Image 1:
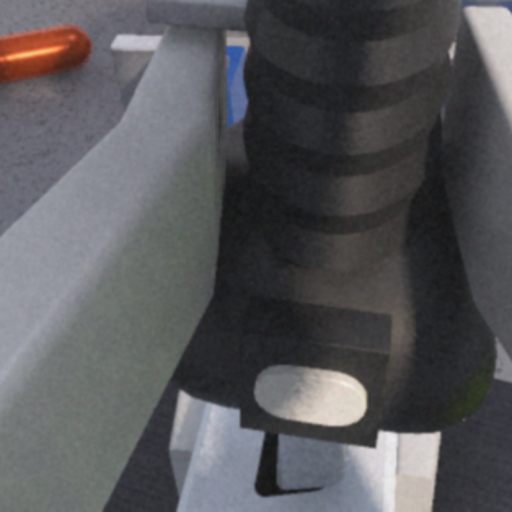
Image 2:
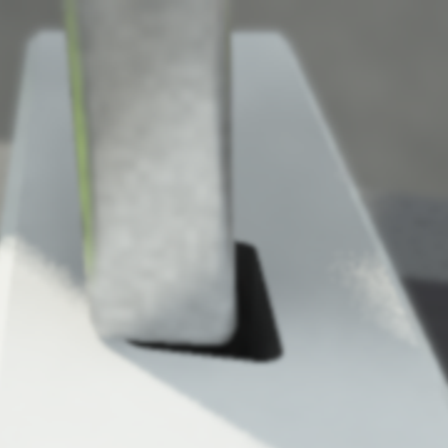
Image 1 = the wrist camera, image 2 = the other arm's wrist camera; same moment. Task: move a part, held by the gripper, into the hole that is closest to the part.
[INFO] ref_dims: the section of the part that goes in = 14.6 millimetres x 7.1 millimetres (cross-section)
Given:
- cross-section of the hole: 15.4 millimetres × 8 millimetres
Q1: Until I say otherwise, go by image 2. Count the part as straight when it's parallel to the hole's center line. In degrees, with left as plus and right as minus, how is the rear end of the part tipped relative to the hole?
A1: +4.5°
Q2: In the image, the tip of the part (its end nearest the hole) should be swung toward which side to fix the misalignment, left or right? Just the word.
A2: left
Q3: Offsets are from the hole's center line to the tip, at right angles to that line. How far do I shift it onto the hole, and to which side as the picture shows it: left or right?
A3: 2 mm to the right
